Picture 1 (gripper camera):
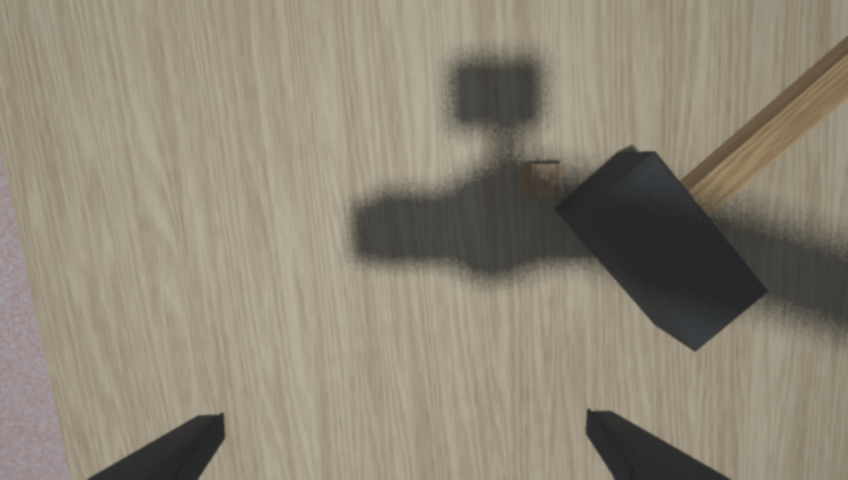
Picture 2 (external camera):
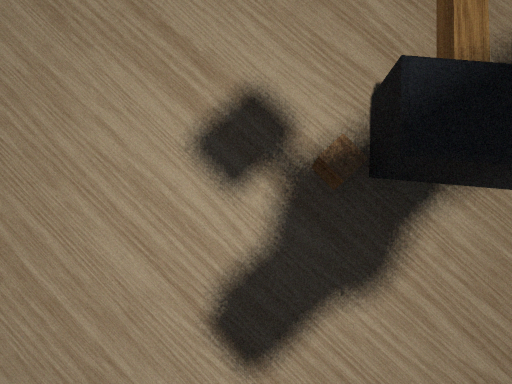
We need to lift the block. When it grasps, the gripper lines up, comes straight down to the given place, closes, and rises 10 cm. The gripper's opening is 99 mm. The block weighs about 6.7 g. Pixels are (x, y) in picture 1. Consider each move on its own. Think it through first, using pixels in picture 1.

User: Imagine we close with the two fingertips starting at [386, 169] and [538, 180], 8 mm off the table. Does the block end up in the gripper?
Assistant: Way in: a finger hits the block at [548, 176].
Answer: No.

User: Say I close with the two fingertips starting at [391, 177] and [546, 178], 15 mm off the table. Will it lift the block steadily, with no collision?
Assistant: Way in: a finger hits the block at [553, 172].
Answer: No
